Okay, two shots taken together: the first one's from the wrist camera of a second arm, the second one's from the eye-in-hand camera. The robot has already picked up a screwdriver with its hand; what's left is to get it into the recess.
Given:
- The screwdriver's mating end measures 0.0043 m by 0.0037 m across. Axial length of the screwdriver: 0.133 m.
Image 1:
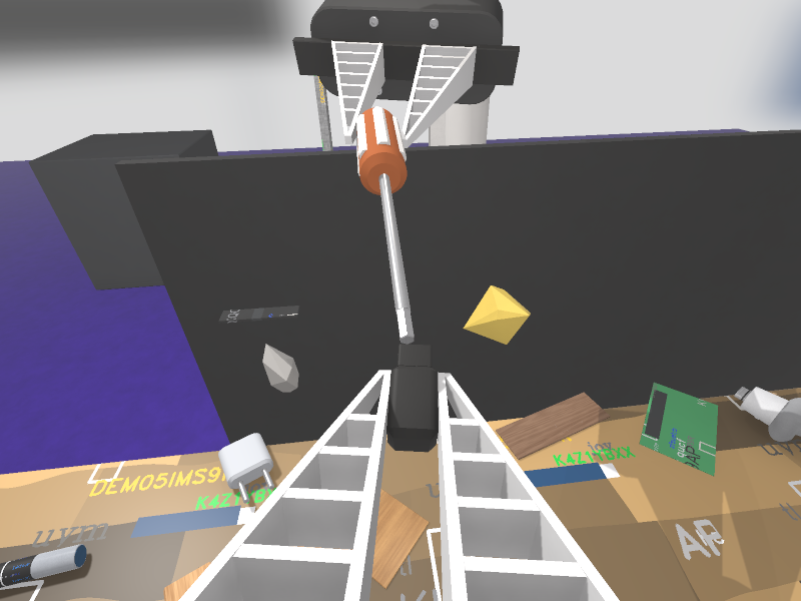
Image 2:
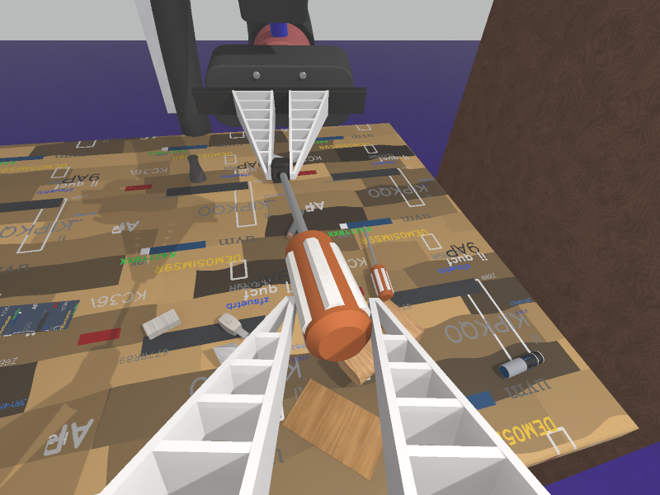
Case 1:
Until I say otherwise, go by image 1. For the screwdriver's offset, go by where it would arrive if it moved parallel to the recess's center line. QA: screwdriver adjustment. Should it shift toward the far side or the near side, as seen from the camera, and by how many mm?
Far side, 1.0 mm

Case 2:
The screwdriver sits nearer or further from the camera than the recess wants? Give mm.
Nearer, 1.0 mm.

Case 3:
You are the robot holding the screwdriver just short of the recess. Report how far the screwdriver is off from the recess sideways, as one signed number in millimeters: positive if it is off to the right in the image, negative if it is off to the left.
-2.2 mm

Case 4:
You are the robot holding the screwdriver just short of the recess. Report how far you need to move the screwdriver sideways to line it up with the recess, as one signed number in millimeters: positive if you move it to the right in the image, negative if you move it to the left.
+2.2 mm

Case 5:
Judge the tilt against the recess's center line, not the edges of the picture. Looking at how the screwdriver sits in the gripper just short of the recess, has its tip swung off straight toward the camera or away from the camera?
Its tip has swung 5° toward the camera.

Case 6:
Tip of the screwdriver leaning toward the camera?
Yes

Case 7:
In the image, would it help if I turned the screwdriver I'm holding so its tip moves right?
No

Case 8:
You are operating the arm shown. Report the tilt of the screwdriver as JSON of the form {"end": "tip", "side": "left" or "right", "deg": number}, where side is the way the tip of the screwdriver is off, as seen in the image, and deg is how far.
{"end": "tip", "side": "right", "deg": 9}

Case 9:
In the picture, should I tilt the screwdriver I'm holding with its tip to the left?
Yes
